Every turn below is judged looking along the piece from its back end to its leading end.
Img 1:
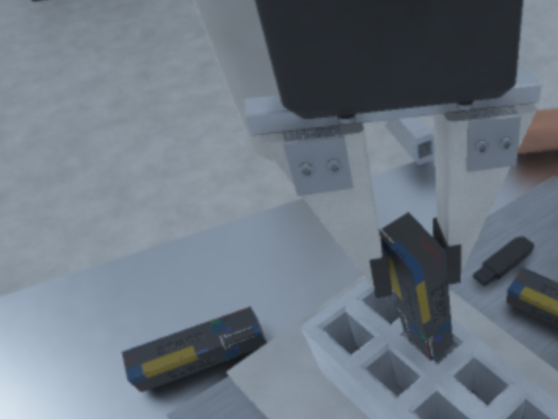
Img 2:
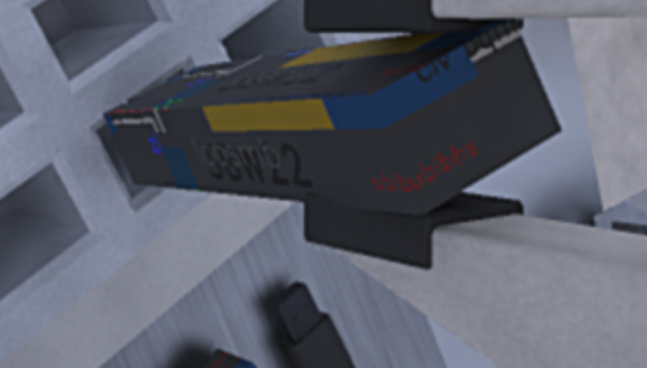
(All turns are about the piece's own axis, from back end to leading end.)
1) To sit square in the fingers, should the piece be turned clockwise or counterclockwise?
clockwise
